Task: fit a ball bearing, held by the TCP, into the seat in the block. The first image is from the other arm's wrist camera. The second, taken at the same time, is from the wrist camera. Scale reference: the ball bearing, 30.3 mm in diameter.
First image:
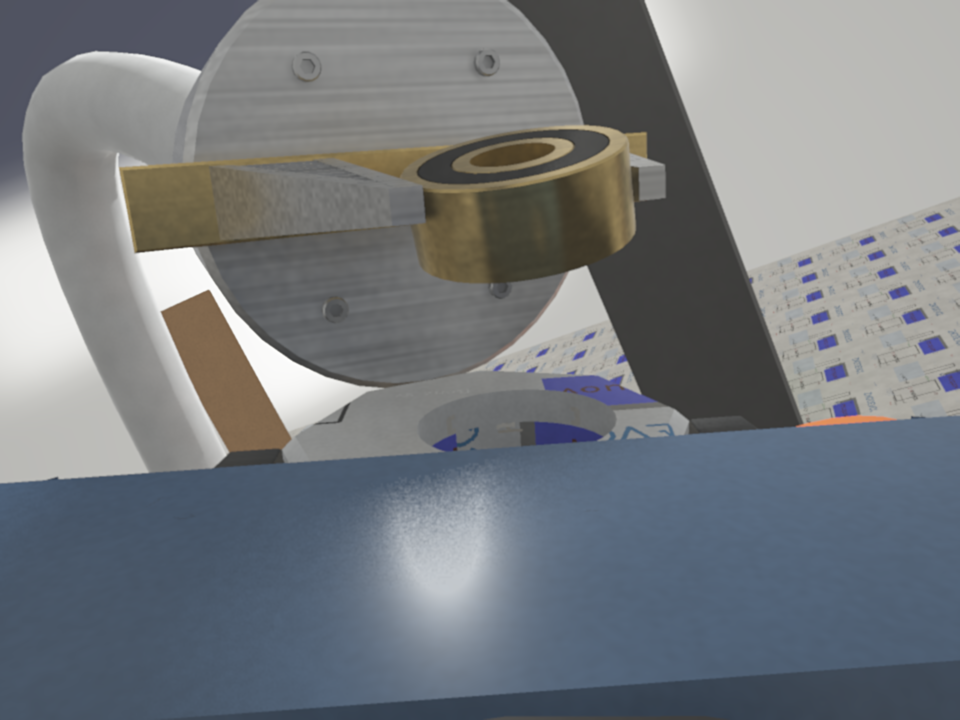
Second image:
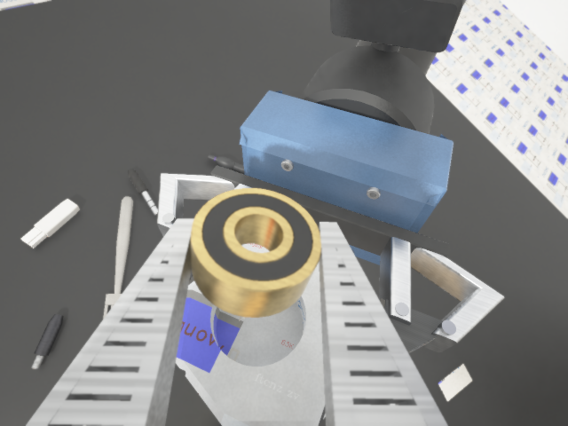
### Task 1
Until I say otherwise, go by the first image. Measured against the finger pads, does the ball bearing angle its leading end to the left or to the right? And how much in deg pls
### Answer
10 degrees right
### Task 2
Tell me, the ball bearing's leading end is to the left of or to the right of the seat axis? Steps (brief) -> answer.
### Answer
Leading end at [525, 239], seat at [516, 420]
Gap along the axis ≈ 28.0 mm
Pushed straight in, it lands at [535, 428]
Its miss has a component of 18.5 px to the right
Scale that way ≈ 6.62 px/mm
Offset = 18.5 / 6.62 = 2.8 mm
So: right
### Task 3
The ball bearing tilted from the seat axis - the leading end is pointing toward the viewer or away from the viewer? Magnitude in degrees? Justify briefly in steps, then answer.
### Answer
If it were straight, the ball bearing would be seen about 83° from end-on
It's seen about 71° from end-on
Its rear end leans 83 - 71 = 12° toward the viewer, so its leading end points away from the viewer
So: 12 degrees away
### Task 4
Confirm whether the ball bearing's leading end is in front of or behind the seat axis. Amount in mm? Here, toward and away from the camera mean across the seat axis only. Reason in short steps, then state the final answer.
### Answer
The first image: leading end at [525, 239], seat at [516, 420]
The second image: leading end at [252, 261], seat at [258, 314]
Let g be the gap along the axis, d the offset away from the first image's camera, and s the offset to the right in the first image
s ≈ 2.8 mm
In the first image it looks 24.9 mm out along the axis: 0.94 g + 0.34 d = 24.9
In the second image it looks 13.1 mm out along the axis: 0.3 g - 0.78 d + 0.56 s = 13.1
Solving: g = 27.9 mm, d = -4.0 mm
So: 4.0 mm in front
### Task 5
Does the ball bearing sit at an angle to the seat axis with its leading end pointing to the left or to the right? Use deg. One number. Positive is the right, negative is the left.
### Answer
6
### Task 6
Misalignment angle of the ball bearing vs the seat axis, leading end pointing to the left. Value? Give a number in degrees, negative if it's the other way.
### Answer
-6
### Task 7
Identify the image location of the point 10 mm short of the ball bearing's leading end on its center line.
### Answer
[514, 168]
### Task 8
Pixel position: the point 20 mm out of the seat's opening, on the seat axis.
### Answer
[508, 291]
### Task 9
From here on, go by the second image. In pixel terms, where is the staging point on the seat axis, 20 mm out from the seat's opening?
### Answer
[255, 291]
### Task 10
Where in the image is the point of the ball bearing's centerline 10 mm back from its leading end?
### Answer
[258, 237]
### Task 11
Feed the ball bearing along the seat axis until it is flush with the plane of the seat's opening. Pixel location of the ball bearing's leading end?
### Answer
[257, 299]
